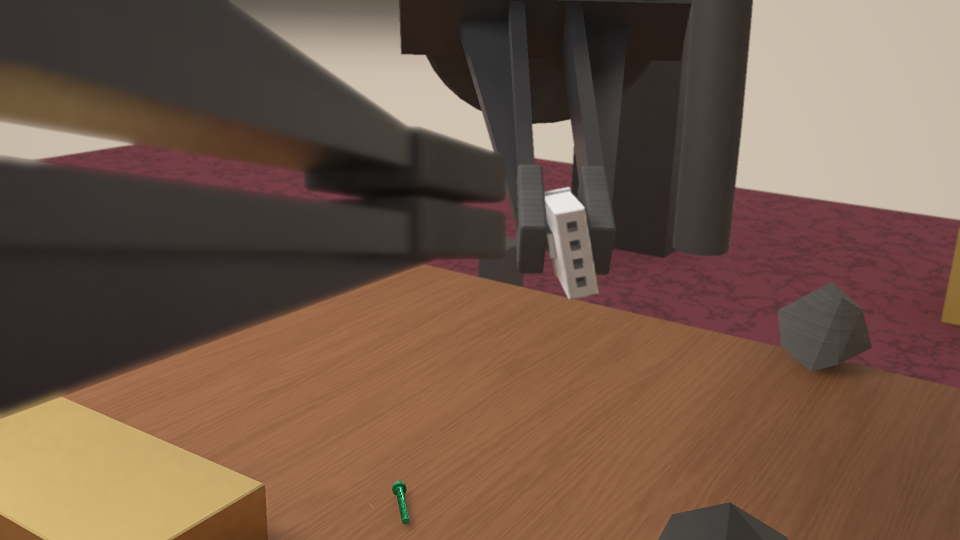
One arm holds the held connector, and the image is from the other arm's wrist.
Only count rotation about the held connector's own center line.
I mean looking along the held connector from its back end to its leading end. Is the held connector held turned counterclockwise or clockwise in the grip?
clockwise
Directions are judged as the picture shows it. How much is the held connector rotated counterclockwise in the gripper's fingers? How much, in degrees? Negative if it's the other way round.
12
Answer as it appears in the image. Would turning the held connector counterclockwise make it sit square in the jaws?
no
